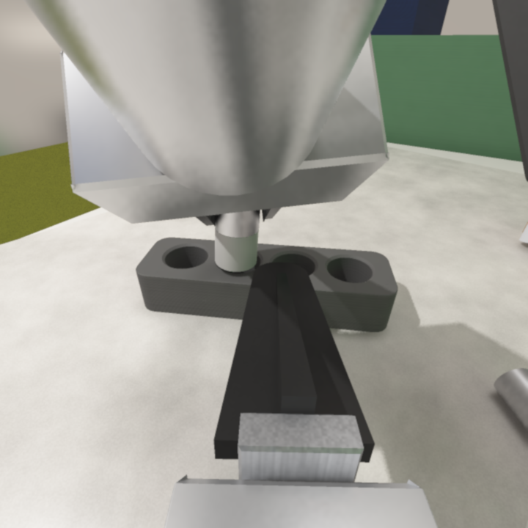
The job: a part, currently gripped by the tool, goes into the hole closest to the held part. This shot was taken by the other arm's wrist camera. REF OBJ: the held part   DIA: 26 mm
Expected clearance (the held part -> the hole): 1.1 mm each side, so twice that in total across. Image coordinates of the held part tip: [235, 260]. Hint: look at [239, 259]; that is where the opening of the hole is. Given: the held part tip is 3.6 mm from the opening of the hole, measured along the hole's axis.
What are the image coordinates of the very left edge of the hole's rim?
[217, 260]
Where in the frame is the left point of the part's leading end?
[214, 260]
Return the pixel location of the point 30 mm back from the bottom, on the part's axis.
[237, 216]
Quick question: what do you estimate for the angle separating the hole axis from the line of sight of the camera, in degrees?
56.7°
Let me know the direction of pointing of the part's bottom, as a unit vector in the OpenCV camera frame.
[-0.08, 0.83, 0.55]
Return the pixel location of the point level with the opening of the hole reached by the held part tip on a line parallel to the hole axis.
[236, 265]
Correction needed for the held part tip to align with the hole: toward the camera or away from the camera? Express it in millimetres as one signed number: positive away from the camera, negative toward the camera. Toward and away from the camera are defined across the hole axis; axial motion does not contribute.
6.5
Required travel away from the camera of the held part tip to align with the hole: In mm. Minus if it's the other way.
6.5
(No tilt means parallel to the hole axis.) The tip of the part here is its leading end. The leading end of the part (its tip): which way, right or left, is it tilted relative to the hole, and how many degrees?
Left, 4.1°
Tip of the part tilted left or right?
Left
